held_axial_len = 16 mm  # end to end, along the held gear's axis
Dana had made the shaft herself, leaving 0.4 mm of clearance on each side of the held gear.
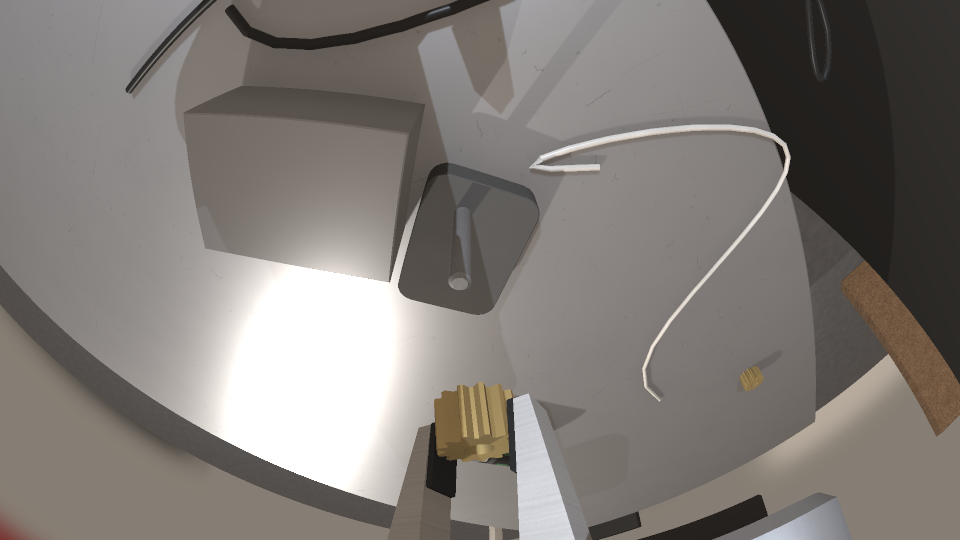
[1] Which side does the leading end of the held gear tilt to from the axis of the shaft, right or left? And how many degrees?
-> 5 degrees left

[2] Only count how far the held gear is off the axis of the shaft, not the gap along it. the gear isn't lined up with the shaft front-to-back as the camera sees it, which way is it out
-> back, away from the camera

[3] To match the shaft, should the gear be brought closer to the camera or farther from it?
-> Closer

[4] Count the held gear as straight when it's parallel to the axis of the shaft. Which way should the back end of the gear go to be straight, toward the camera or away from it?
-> Toward the camera, by 5°.

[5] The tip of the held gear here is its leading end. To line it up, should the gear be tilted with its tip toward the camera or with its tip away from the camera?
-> Tilt it 5° with its tip away from the camera.

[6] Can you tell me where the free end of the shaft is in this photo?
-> (459, 283)

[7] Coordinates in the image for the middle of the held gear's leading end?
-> (474, 401)

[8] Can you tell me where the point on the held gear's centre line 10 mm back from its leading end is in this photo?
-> (477, 430)

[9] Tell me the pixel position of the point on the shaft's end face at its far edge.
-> (460, 289)

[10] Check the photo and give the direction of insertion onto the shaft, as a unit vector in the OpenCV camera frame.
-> [-0.02, -0.63, 0.78]

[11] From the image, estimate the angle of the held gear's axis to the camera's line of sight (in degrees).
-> 64

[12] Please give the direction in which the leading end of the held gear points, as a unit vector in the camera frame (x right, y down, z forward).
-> [-0.11, -0.69, 0.71]

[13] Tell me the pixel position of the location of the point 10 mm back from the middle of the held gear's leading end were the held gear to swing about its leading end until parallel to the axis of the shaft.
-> (474, 429)
